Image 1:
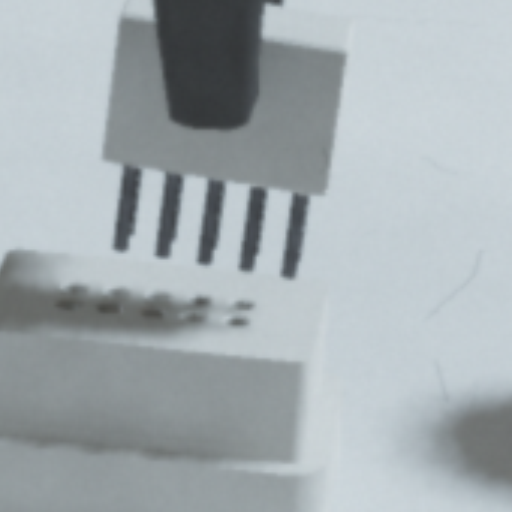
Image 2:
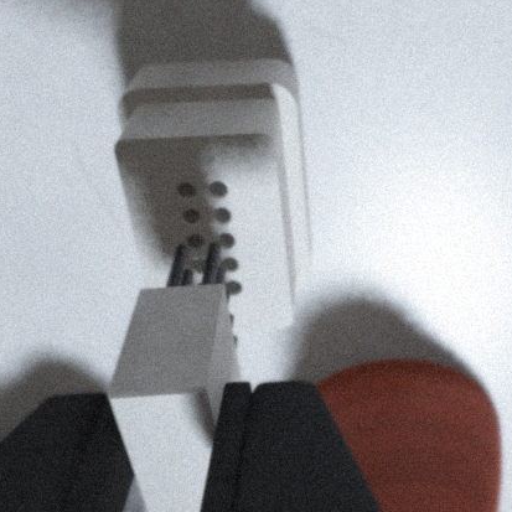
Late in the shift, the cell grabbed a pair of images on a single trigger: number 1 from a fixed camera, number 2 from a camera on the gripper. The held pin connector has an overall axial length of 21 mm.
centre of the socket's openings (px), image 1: (155, 303)
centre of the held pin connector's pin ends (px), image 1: (207, 254)
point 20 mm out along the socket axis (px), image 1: (169, 78)
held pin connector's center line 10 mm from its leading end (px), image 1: (222, 142)
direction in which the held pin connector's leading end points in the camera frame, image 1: [-0.15, 0.93, 0.32]
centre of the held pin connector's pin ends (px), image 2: (208, 296)
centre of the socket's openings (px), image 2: (210, 241)
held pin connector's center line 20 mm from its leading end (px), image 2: (178, 451)
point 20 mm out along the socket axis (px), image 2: (178, 367)
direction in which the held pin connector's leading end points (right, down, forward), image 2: [-0.08, -0.53, 0.84]
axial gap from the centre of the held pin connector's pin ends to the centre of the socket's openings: 5 mm
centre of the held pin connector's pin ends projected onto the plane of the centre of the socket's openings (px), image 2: (214, 269)
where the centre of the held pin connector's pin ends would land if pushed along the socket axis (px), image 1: (203, 309)
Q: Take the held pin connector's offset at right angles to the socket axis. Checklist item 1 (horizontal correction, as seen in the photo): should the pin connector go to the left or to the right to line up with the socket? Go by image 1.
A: Left
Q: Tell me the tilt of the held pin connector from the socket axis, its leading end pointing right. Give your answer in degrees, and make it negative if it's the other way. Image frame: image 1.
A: -4
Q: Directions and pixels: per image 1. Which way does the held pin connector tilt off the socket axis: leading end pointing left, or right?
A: left
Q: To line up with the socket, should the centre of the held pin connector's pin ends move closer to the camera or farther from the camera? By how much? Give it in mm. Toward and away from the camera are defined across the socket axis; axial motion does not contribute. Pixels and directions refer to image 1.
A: 0 mm
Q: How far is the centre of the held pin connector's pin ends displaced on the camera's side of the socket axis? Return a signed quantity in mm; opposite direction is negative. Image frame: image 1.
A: 0
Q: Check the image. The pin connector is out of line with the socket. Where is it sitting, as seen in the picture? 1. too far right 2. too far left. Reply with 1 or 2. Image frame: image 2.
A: 1
